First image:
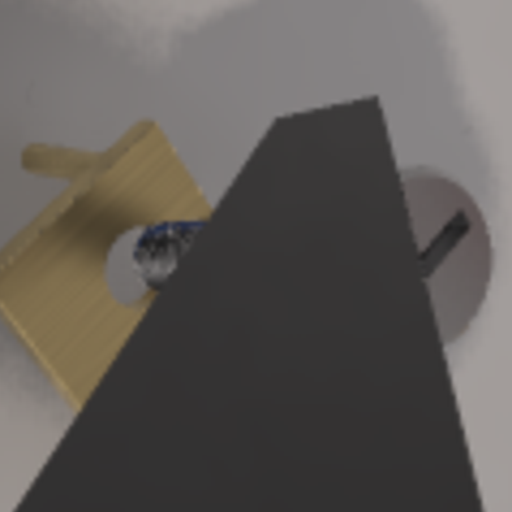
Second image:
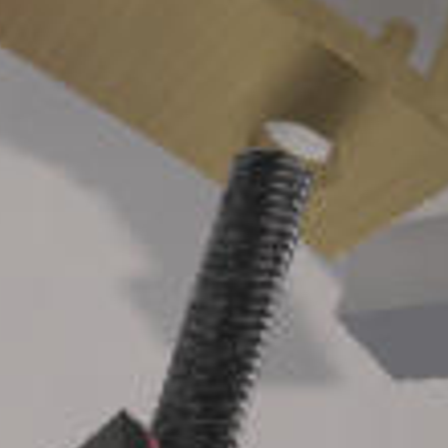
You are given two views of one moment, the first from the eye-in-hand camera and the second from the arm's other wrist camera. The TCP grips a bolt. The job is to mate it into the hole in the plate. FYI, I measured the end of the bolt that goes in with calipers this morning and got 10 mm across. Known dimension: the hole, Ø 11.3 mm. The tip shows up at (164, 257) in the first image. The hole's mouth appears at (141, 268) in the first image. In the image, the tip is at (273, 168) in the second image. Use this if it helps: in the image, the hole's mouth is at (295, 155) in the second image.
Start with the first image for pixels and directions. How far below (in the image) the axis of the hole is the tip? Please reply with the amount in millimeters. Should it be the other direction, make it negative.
-2.3
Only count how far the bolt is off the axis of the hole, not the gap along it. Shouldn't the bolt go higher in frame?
No
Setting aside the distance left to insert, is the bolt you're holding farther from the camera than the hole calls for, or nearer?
Farther
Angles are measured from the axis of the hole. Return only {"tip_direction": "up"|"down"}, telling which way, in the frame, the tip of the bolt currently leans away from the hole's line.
{"tip_direction": "down"}
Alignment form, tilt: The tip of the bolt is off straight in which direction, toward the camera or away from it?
The tip is off straight by 6° away from the camera.
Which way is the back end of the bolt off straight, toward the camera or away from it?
Toward the camera, by 6°.
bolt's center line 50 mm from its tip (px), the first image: (389, 258)
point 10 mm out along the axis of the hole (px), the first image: (180, 279)
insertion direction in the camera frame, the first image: [-0.64, -0.10, 0.76]
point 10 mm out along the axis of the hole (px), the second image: (265, 221)
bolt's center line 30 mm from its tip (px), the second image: (204, 400)
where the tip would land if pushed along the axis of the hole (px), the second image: (275, 163)
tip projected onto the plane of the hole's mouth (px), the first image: (160, 256)
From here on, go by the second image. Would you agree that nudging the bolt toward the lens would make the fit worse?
No
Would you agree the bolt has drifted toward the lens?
No
